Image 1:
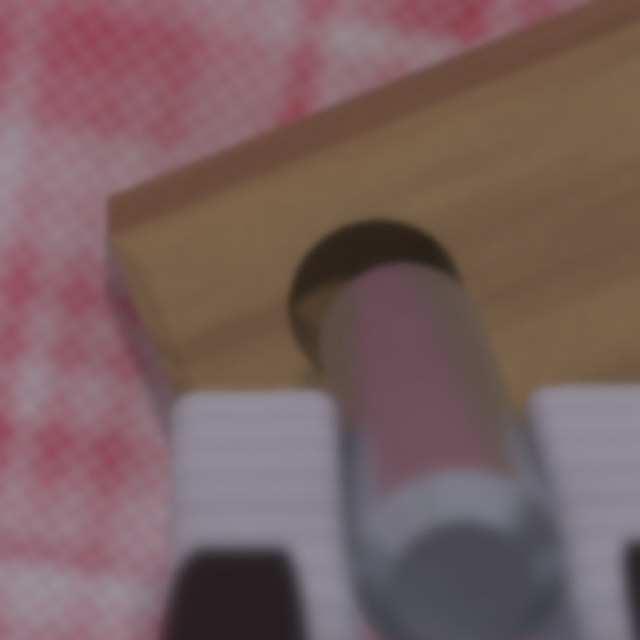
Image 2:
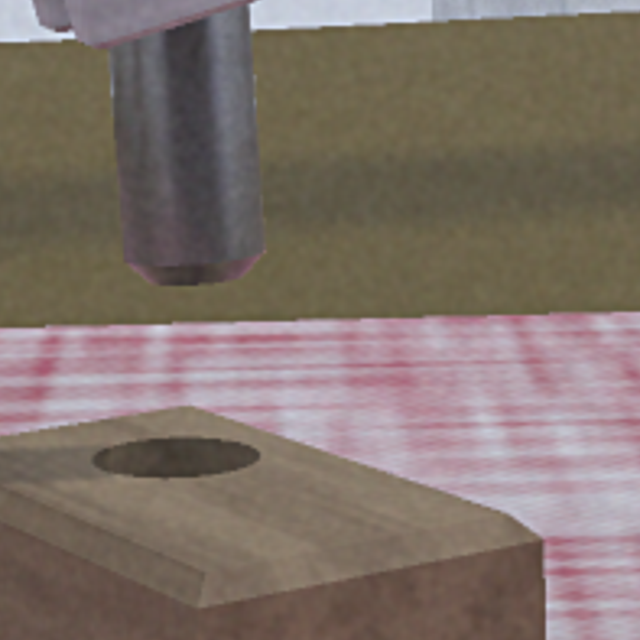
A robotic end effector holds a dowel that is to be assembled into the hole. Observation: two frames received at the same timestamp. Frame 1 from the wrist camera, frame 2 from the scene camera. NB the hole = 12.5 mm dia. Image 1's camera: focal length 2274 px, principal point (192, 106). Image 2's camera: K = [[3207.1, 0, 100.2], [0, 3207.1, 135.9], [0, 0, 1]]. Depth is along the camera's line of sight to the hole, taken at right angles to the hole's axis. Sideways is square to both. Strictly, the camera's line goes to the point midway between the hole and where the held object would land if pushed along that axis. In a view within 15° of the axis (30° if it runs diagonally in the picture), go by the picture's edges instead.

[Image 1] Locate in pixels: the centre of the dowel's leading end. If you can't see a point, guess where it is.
(400, 333)
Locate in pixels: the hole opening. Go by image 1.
(376, 305)
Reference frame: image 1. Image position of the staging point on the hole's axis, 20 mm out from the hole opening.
(412, 395)
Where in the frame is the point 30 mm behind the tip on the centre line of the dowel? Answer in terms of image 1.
(446, 522)
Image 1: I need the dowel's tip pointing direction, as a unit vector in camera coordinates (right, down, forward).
[0.01, -0.22, 0.97]
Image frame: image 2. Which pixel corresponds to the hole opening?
(175, 457)
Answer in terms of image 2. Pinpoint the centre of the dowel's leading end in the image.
(196, 277)
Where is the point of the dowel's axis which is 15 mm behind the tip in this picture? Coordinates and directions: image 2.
(181, 72)
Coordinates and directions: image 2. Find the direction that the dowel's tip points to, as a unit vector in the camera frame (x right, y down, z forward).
[0.07, 0.99, 0.10]
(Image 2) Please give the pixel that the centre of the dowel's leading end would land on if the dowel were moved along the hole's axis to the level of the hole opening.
(201, 455)
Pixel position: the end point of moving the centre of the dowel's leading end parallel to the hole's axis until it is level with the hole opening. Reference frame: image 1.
(377, 278)
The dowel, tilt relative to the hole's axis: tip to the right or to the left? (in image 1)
Right
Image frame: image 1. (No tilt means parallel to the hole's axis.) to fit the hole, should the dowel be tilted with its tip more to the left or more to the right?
left
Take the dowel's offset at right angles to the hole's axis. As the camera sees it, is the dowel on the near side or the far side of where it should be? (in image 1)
the near side
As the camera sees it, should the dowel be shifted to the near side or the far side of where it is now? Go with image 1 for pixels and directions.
the far side
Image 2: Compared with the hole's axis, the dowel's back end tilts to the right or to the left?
Left
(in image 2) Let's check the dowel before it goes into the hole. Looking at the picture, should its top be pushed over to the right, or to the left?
Right
